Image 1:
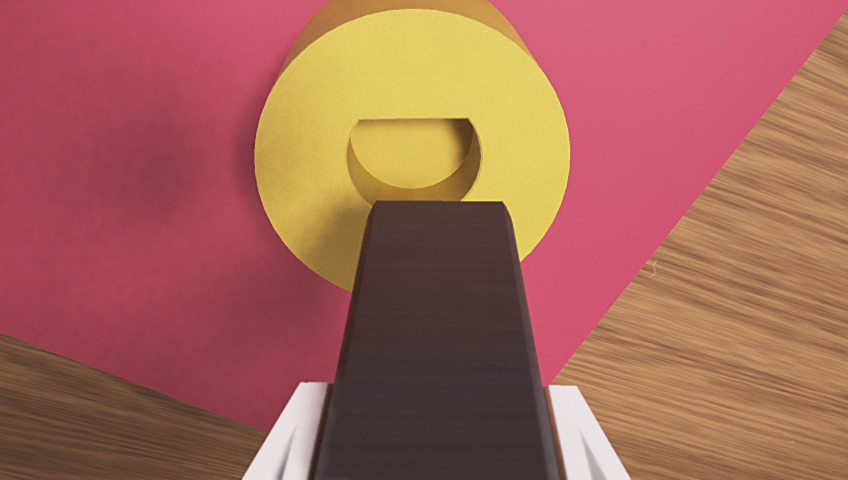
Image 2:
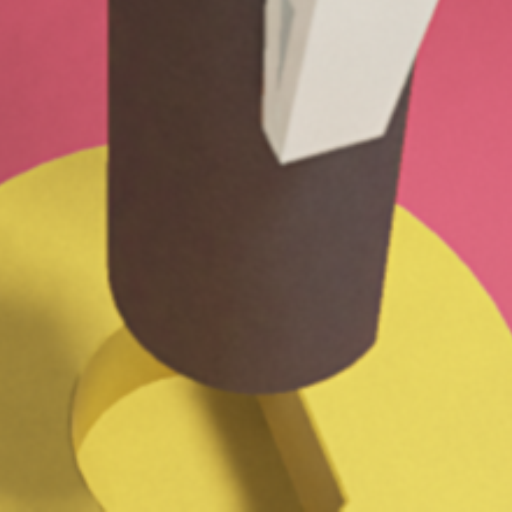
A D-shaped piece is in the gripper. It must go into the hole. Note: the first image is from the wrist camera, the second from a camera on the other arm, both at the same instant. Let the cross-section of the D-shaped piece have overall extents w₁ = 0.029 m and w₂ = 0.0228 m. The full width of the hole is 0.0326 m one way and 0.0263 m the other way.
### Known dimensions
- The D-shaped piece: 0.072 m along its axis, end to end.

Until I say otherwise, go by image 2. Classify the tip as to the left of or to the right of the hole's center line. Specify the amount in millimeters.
Right, 1.6 mm

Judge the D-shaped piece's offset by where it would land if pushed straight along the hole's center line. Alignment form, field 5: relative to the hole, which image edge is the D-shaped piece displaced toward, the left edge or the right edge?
Right edge

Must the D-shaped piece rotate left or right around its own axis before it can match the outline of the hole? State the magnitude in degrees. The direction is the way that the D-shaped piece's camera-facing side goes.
0.0 degrees

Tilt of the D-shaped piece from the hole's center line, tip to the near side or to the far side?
Near side

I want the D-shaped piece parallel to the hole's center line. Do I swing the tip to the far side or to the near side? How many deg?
Far side, 3.3 degrees

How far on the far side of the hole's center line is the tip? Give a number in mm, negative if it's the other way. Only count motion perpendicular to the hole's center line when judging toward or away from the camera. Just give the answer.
-3.4

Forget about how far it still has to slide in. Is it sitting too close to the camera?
Yes

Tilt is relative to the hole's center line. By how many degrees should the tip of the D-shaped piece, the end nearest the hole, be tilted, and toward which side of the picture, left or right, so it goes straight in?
1.7° to the left

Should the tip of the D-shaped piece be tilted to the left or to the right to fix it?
The tip should be tilted to the left.
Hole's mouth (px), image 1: (413, 159)
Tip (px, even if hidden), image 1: (439, 236)
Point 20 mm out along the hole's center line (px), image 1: (416, 194)
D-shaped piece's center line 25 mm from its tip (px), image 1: (438, 307)
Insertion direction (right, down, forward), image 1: [-0.04, -0.47, 0.88]
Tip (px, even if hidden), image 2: (252, 273)
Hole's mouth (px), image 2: (218, 424)
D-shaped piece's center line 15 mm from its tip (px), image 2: (258, 186)
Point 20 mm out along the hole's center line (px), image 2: (228, 337)
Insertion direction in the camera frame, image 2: [0.03, 0.61, 0.79]
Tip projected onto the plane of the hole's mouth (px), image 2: (229, 453)
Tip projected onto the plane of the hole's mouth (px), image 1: (429, 159)

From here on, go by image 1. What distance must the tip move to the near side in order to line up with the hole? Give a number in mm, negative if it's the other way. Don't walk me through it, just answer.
+0.5
